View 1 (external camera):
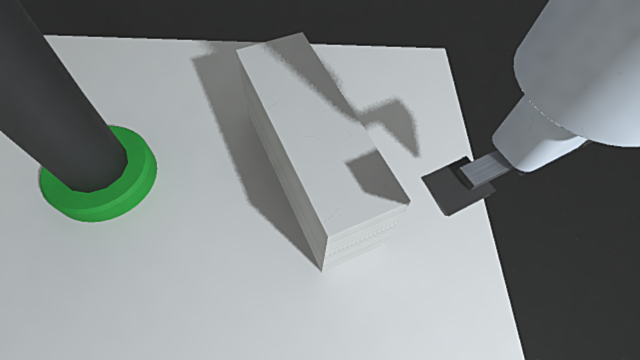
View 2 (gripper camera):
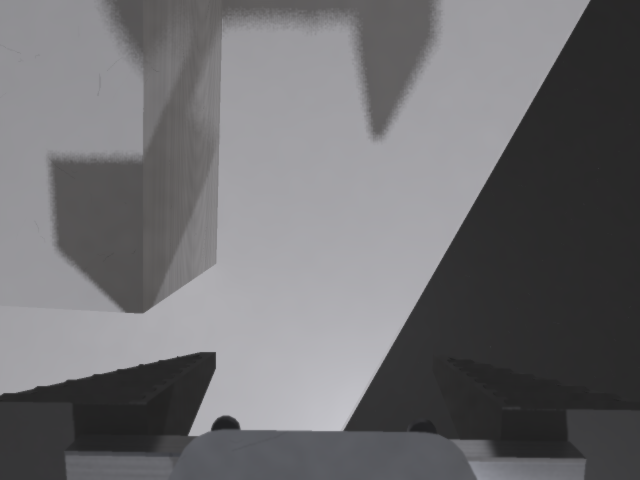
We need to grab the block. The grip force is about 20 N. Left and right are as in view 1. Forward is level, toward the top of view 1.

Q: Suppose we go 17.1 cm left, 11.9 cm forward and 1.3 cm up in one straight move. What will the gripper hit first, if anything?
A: The block
